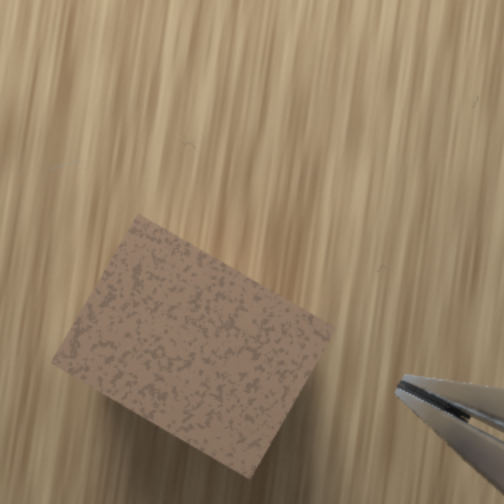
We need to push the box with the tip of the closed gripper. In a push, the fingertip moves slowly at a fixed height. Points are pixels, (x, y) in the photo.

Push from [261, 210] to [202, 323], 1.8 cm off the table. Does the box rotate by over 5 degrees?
No.
